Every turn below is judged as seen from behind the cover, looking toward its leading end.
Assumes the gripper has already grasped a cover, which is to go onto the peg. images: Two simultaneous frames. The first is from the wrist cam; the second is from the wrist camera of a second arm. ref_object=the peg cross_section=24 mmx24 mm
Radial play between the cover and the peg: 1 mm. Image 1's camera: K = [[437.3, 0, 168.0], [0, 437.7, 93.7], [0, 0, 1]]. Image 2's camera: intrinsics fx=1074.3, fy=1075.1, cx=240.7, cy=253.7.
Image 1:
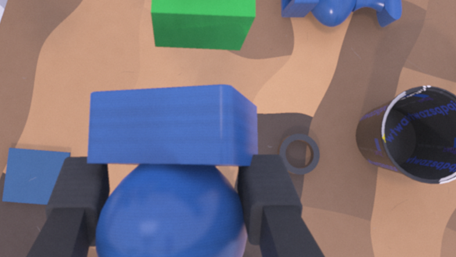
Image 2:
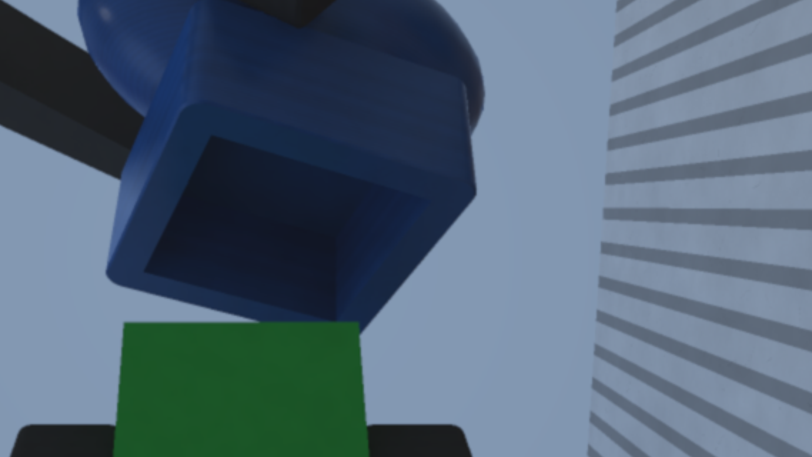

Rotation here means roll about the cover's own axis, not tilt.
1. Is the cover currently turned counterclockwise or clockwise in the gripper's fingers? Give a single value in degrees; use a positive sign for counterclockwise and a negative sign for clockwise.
20
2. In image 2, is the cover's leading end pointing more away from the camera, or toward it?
toward
